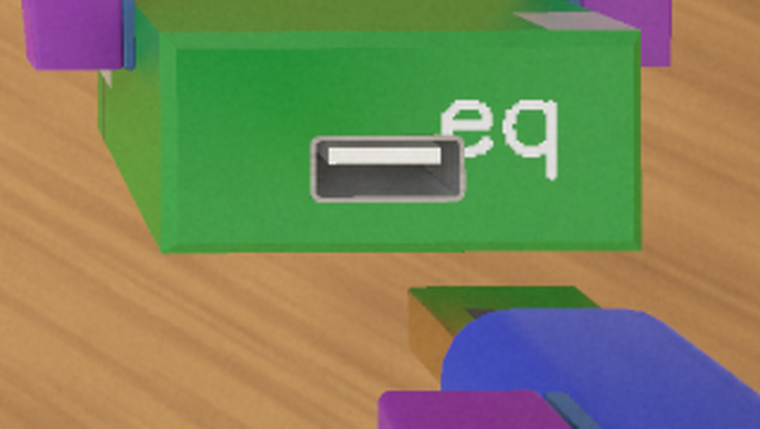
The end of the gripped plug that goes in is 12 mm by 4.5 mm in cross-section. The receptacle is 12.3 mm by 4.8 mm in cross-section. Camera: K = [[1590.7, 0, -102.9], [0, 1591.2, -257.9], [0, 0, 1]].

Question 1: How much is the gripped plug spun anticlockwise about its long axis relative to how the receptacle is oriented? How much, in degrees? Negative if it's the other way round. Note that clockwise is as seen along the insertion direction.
0.0
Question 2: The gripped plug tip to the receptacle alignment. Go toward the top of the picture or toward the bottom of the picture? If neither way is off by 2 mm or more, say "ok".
Up
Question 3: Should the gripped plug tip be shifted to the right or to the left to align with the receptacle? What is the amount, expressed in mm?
0 mm
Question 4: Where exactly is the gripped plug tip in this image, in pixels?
(491, 316)
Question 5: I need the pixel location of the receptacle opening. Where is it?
(387, 168)
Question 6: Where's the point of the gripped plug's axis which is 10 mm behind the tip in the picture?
(549, 372)
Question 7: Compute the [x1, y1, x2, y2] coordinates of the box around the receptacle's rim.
[315, 140, 459, 197]
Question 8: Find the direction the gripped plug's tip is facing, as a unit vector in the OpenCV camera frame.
[0.00, 0.00, 1.00]
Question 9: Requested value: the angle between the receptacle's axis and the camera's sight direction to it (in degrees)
22.2
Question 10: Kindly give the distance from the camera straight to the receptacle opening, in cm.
14.7 cm
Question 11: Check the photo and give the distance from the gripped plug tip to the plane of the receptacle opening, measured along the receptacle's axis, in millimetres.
23
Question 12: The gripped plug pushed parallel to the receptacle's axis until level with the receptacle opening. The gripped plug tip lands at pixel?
(391, 218)
